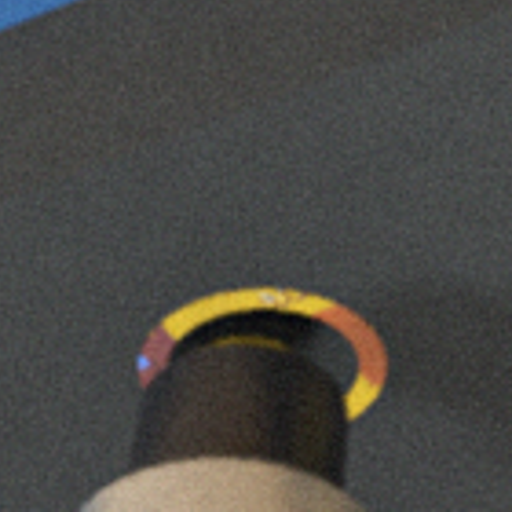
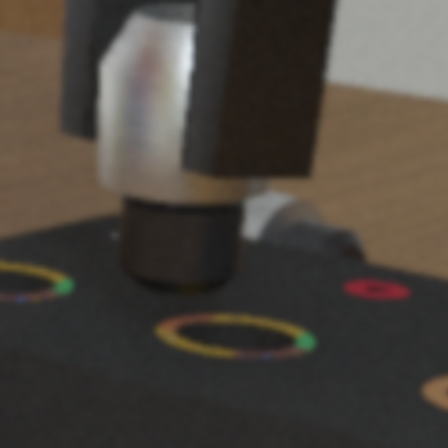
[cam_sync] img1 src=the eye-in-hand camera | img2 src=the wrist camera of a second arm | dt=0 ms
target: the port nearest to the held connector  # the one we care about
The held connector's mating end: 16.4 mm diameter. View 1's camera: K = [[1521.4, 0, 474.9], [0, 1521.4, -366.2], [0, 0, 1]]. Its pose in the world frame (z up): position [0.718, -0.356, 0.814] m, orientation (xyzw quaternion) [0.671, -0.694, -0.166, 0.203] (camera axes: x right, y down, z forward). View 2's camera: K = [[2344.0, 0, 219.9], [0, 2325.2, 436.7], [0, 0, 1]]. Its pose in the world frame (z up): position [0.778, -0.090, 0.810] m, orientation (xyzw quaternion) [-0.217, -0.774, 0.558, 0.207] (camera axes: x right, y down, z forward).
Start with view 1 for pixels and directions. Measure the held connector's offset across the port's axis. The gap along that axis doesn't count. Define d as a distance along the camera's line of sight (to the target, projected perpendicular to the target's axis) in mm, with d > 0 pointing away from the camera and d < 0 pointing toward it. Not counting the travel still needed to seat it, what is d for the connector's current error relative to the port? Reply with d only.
-9.9
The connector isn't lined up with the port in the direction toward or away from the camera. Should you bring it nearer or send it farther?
Farther
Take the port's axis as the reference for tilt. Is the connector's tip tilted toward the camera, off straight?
No.
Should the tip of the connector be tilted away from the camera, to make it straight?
No
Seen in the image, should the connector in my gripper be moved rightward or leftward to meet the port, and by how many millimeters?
Rightward, 1.2 mm
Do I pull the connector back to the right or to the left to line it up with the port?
right
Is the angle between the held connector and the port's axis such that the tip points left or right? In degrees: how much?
2 deg right
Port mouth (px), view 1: (263, 369)
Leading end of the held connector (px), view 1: (248, 385)
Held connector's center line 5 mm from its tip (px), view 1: (241, 444)
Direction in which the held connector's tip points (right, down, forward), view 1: [-0.02, -0.46, 0.89]
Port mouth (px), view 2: (236, 336)
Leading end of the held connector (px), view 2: (179, 282)
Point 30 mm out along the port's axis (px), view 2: (254, 119)
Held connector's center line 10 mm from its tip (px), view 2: (183, 210)
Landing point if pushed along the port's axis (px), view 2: (174, 341)
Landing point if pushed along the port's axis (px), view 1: (255, 295)
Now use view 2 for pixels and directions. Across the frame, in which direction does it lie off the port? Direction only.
left
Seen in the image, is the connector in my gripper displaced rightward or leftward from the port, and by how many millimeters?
Leftward, 8.2 mm
